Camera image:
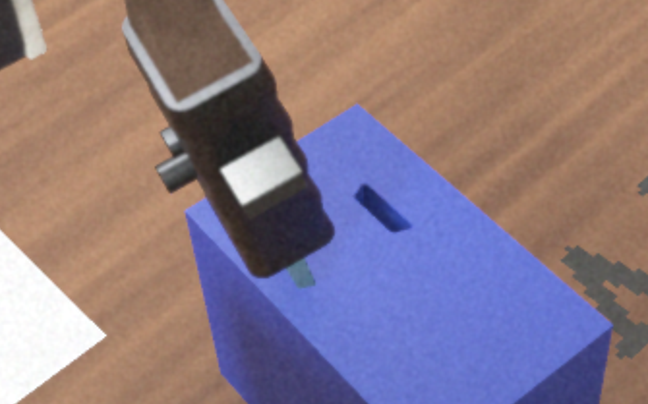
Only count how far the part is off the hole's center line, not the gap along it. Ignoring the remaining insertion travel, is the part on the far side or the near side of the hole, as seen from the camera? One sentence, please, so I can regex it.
It is on the near side.

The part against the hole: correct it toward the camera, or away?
away

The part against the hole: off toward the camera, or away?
toward the camera

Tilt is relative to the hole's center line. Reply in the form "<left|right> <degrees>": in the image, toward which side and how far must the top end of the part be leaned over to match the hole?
right 9

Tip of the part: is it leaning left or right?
Right.

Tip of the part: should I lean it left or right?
Left.

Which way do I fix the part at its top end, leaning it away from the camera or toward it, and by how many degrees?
Away from the camera, 5°

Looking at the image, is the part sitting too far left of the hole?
Yes

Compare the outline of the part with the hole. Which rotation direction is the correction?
Counterclockwise
